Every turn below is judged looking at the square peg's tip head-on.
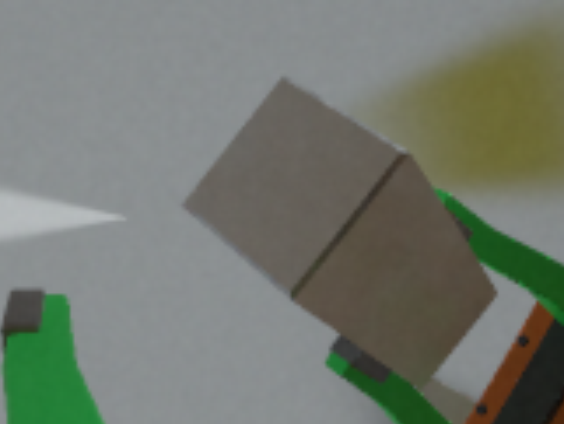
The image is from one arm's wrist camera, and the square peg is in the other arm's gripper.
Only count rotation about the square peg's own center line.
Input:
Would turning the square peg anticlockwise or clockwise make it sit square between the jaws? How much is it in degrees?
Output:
Anticlockwise, 8.2°
